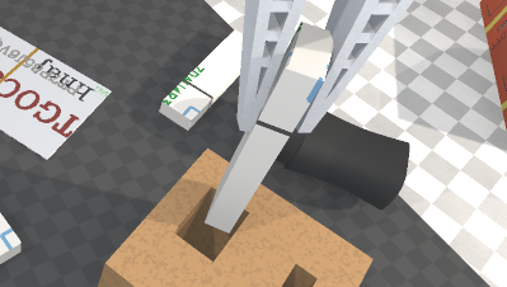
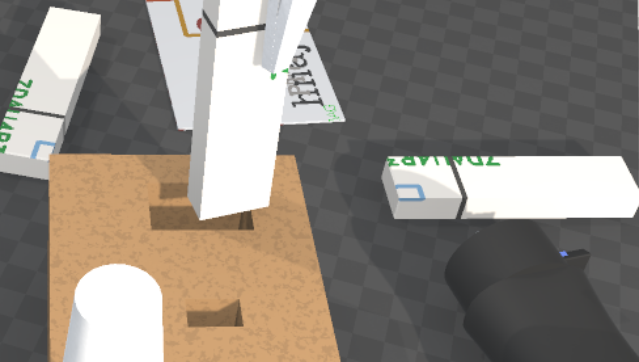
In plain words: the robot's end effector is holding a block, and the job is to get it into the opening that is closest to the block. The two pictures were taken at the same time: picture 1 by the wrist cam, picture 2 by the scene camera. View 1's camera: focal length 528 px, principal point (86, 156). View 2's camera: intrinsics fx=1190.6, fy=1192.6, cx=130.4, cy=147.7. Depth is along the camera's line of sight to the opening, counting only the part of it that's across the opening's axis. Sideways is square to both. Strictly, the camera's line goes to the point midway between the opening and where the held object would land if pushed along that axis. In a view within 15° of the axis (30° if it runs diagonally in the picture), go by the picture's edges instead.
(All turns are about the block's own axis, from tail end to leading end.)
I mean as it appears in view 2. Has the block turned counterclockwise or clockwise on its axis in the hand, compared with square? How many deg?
clockwise, 24°

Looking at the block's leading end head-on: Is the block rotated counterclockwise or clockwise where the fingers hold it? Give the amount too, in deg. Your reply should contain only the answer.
counterclockwise, 24°

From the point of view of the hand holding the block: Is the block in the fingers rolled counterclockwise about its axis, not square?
no

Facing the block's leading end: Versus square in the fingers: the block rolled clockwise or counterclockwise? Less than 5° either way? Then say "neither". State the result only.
counterclockwise
